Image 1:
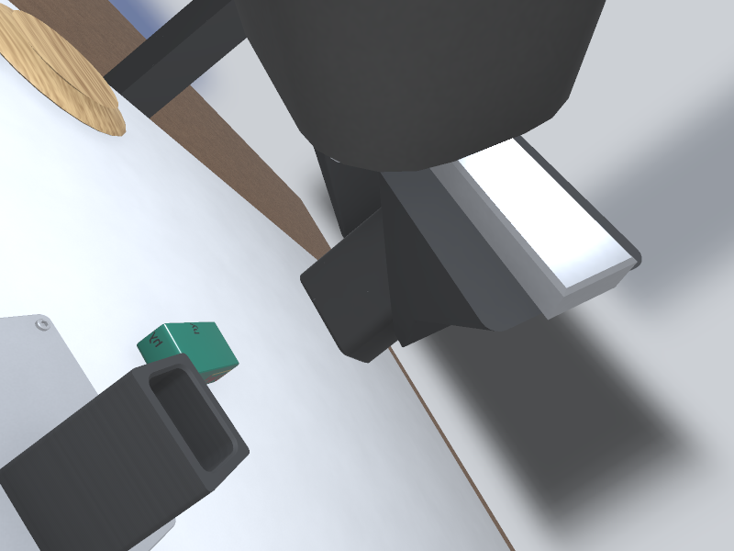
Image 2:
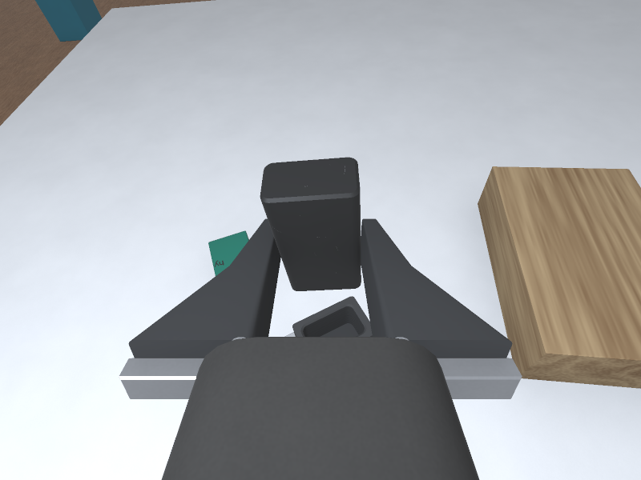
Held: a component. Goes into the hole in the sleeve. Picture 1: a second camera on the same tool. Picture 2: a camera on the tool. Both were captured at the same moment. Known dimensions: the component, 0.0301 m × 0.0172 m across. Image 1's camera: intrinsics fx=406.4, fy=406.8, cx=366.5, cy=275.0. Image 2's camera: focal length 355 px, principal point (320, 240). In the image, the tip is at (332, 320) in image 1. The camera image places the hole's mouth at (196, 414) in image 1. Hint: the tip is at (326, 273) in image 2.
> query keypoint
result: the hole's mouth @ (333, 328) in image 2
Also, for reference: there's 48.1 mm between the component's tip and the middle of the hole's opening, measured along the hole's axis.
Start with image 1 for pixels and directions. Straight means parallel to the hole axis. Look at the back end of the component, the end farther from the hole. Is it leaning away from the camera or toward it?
Toward it
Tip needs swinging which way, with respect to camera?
Toward the camera.
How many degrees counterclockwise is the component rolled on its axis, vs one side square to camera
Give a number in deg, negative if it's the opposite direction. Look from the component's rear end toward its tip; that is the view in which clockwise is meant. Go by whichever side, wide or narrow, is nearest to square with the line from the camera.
-30
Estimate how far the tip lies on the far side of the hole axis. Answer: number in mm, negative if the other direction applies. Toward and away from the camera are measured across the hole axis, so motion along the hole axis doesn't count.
4.5
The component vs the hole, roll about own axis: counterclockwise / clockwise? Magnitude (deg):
clockwise, 27°
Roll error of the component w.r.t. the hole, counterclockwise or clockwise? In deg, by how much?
clockwise, 27°
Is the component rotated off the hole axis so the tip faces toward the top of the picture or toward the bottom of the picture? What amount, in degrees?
down, 3°
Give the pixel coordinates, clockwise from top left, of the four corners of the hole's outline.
(147, 378), (184, 364), (239, 446), (209, 474)
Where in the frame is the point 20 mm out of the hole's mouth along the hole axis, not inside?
(249, 375)
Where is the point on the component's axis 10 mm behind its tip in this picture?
(358, 298)
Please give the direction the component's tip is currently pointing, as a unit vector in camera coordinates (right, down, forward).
[-0.77, 0.63, 0.12]
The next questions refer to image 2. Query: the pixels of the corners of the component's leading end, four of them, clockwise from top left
(295, 260), (357, 257), (359, 287), (293, 290)
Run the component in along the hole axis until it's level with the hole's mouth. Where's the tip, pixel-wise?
(330, 321)
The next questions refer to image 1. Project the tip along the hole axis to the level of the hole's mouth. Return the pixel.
(205, 411)
